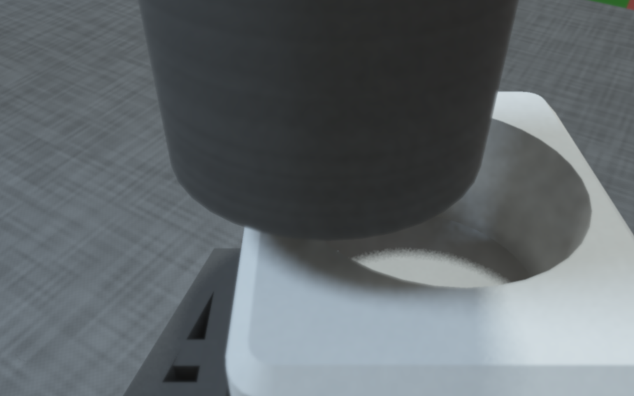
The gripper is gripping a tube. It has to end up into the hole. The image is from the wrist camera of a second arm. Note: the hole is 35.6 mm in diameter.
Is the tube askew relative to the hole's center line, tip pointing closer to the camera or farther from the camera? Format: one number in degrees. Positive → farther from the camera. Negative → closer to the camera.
0
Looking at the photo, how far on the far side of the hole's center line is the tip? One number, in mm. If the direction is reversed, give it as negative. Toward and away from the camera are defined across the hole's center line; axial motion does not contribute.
-4.1
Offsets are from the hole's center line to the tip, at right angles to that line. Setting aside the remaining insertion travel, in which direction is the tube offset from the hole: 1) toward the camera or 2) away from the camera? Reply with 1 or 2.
1
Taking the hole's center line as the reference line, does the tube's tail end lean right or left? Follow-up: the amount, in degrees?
0°
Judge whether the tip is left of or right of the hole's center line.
left
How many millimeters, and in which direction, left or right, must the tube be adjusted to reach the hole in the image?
13.3 mm, right
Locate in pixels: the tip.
(325, 136)
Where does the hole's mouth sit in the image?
(436, 179)
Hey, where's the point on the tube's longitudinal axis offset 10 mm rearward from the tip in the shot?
(326, 51)
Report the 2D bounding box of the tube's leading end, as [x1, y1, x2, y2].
[170, 68, 481, 239]
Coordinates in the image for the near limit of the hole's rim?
(440, 286)
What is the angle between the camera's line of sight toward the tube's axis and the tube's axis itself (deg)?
57°
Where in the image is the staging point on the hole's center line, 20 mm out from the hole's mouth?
(463, 19)
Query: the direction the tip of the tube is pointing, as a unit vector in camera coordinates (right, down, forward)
[0.00, 0.77, 0.64]
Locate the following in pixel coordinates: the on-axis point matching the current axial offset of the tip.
(445, 125)
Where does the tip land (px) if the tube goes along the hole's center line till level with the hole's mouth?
(324, 190)
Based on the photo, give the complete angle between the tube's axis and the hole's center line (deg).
0°
